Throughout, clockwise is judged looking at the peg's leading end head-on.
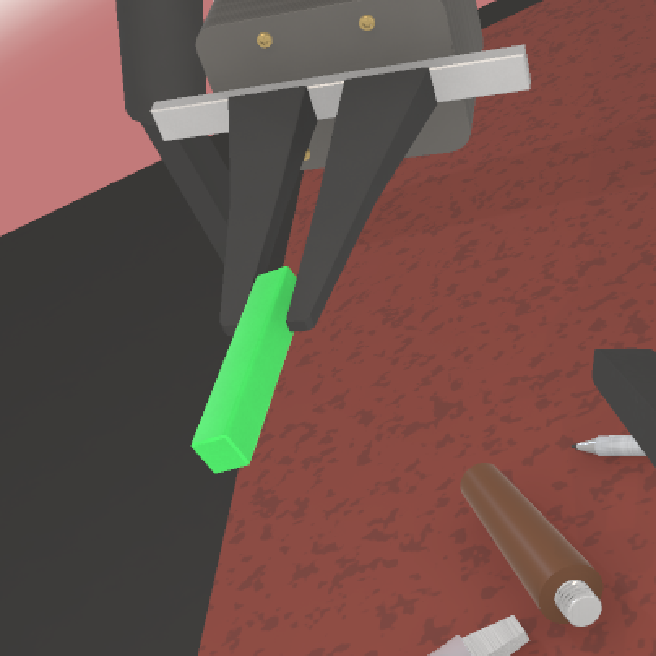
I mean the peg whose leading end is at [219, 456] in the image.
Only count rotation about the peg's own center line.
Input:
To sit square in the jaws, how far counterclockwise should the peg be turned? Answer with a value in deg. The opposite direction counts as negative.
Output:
-16
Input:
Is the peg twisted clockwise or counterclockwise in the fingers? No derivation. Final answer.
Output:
Counterclockwise
